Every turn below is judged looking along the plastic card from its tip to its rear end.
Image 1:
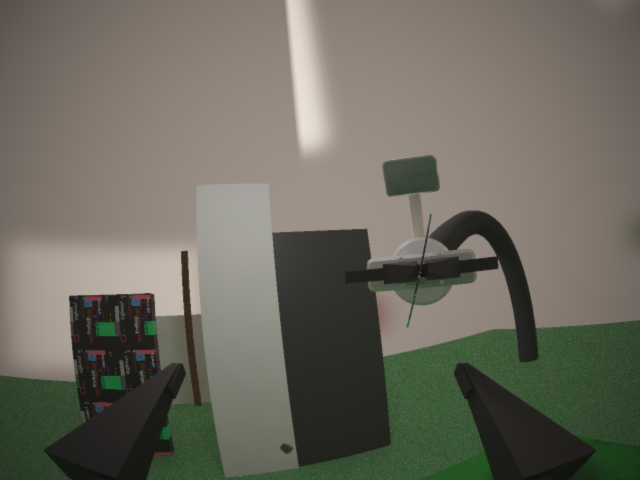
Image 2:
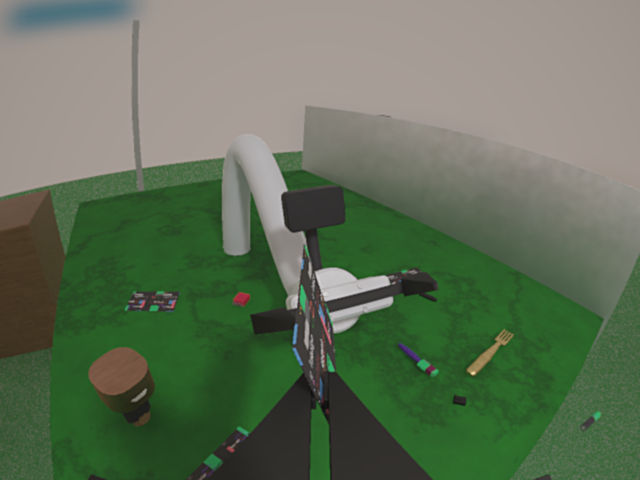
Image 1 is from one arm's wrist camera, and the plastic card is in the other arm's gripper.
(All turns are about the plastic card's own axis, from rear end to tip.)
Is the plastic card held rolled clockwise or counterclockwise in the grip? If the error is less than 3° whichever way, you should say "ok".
Clockwise
